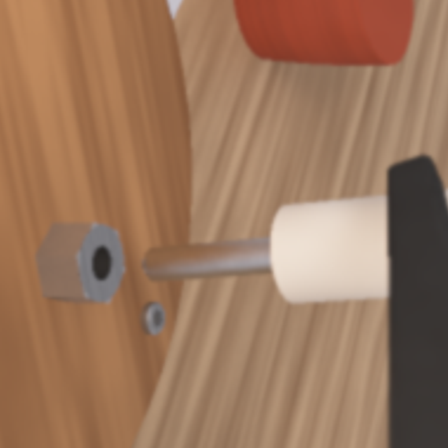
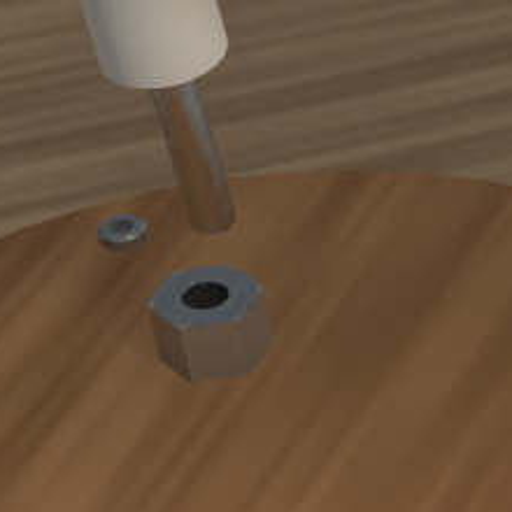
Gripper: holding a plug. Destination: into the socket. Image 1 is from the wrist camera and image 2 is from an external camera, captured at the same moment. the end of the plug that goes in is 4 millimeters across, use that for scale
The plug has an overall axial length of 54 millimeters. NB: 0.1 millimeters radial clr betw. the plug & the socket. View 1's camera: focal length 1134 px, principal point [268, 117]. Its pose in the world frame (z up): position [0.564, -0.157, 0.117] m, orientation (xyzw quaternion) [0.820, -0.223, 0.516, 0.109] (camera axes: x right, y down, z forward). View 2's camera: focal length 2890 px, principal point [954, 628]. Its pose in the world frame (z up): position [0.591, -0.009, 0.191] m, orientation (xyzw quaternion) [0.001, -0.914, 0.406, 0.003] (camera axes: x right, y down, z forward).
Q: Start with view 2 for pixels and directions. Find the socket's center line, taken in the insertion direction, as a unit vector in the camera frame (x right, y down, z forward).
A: [-0.01, 0.74, 0.67]

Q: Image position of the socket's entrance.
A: [205, 296]

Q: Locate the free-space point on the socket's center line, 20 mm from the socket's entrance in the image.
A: [166, 105]

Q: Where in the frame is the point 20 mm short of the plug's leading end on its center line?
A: [158, 32]

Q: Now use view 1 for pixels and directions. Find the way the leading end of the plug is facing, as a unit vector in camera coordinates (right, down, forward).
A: [-0.90, 0.12, 0.41]

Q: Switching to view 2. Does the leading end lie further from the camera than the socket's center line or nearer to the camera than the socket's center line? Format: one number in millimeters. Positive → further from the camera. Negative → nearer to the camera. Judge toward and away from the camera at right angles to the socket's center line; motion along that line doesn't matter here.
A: -2.4

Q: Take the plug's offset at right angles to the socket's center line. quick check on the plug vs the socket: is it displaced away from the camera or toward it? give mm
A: toward the camera, 2.4 mm

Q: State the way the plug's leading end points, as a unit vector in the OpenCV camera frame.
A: [0.06, 0.71, 0.70]

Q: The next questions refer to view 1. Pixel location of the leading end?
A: [149, 264]

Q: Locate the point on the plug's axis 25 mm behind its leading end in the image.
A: [351, 248]

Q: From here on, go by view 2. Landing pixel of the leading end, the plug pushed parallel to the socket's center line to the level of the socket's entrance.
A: [231, 307]

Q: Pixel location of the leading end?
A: [215, 225]

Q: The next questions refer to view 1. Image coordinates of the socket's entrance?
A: [101, 263]

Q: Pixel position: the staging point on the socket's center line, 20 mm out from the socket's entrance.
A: [247, 264]

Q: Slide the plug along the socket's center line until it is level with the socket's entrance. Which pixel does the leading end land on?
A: [86, 264]

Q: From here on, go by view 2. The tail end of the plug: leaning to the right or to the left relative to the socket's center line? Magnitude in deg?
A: left, 4°

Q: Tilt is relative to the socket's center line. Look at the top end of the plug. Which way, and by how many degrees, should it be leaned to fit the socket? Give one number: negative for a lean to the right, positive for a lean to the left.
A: -4°

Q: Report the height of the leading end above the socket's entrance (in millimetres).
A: 8.8 mm
